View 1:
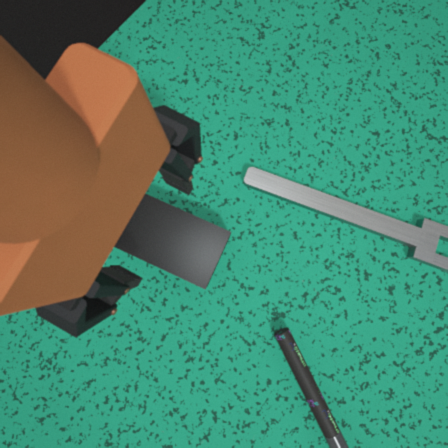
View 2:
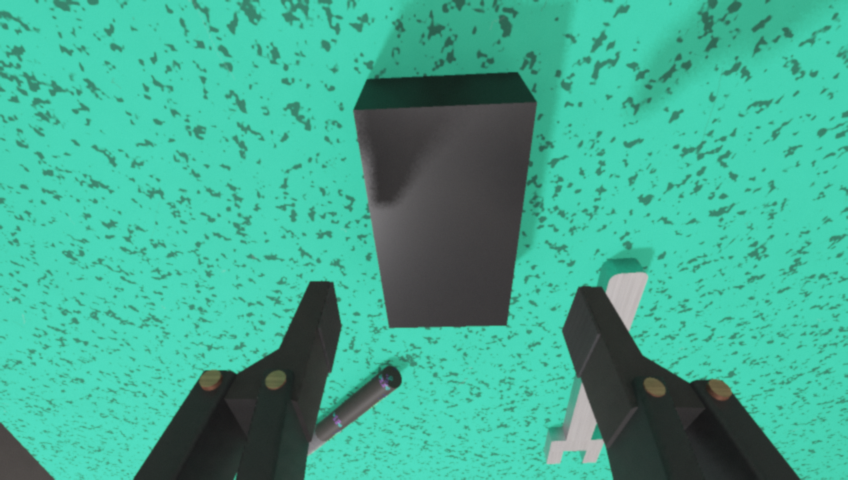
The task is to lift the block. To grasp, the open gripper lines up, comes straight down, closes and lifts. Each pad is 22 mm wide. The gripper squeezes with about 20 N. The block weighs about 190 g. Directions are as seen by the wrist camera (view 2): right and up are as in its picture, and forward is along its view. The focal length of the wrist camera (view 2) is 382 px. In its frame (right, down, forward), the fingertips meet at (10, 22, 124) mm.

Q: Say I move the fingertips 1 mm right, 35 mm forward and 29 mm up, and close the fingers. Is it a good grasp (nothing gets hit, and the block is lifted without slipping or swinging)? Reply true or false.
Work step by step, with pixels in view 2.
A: Open fingertips: (359, 221) and (540, 225)
Their height above the table: 25 mm
Way in: clear.
The fingers overlap it by 9 mm from their tips.
Width at the pads: 58 mm
Once gripped, the pads press on it head-on.
Weight: about 190 g
Center of mass: (444, 216), 3 mm horizontally from the middle of where it's gripped
The pads can hold that.
Answer: true

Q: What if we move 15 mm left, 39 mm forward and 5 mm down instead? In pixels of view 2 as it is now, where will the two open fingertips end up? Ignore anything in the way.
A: (323, 300) and (499, 303)

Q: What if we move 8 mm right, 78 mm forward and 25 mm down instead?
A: (386, 327) and (528, 330)
